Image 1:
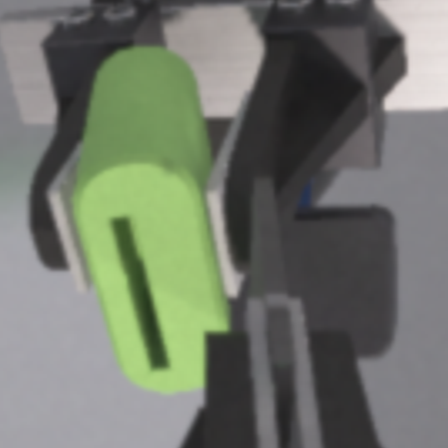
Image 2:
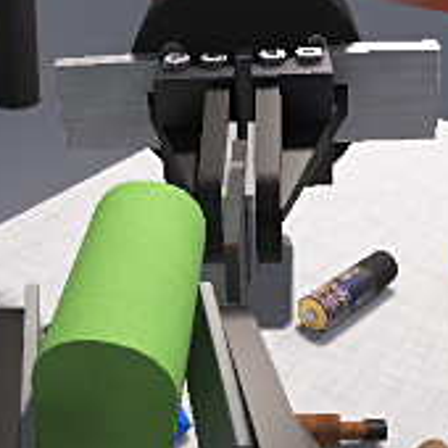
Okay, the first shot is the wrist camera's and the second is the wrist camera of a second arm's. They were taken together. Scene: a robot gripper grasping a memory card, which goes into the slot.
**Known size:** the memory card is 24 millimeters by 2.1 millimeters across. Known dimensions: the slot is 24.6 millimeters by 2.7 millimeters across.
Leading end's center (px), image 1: (259, 261)
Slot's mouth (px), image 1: (141, 298)
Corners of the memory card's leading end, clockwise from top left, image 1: (253, 177), (271, 177), (264, 335), (247, 335)
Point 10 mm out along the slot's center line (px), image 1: (138, 350)
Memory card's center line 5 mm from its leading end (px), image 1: (261, 285)
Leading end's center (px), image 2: (234, 311)
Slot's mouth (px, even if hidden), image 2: (131, 280)
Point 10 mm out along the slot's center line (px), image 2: (142, 242)
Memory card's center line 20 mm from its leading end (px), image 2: (239, 235)
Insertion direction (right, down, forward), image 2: [-0.22, 0.47, -0.86]
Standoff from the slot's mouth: 0.4 mm
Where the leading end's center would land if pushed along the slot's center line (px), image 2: (233, 313)
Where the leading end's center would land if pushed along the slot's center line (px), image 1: (259, 259)

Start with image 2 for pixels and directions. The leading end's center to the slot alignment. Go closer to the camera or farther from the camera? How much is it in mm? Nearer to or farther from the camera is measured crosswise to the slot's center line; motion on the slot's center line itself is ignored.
2.7 mm closer

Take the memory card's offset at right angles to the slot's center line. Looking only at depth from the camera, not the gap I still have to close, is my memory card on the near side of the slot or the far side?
It's on the far side.

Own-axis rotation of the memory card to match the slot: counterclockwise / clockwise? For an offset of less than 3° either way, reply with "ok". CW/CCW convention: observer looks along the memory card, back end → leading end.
Counterclockwise

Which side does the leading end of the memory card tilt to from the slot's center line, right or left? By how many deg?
0°

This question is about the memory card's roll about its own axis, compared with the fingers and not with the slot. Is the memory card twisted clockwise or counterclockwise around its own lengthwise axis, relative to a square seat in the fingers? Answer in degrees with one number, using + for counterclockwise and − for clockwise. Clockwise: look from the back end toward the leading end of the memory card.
0

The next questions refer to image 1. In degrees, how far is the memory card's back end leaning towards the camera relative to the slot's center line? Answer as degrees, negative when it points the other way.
0
